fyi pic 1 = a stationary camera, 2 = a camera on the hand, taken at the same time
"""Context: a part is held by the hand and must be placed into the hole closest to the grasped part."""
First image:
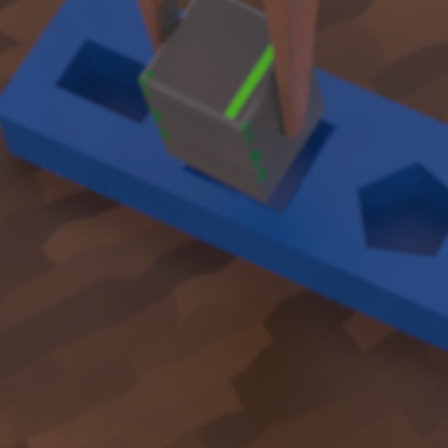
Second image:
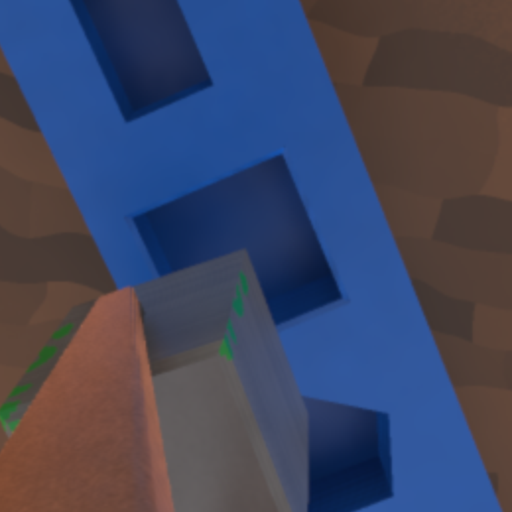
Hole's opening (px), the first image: (258, 145)
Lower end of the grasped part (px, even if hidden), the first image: (247, 133)
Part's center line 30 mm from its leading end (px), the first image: (225, 65)
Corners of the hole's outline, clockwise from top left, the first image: (237, 80), (335, 123), (281, 211), (181, 166)
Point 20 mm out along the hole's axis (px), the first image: (251, 96)
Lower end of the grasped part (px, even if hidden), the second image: (192, 357)
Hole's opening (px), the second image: (239, 260)
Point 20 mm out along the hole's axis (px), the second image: (242, 299)
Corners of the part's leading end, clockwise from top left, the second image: (84, 308), (241, 256), (298, 406), (146, 452)
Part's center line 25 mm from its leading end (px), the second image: (165, 443)
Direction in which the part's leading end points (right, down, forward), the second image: [0.07, -0.29, 0.95]
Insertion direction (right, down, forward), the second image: [-0.02, -0.27, 0.96]
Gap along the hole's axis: 21.5 mm
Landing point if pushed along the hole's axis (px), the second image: (195, 307)
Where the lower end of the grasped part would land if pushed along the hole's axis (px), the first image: (255, 185)
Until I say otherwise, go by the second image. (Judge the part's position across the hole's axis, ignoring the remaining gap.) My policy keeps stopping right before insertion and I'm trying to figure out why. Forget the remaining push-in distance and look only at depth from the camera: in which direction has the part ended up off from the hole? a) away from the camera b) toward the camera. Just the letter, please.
a
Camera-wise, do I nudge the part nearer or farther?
nearer
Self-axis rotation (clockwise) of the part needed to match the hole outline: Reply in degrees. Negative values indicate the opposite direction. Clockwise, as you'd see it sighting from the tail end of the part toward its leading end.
-3
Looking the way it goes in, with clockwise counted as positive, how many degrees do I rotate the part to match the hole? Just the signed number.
-3
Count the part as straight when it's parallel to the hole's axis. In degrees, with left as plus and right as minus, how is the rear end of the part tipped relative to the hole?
+5°
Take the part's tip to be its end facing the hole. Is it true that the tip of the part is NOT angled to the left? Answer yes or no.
yes
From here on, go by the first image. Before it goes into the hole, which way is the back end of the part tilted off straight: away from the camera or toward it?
The back end is tilted 3° toward the camera.
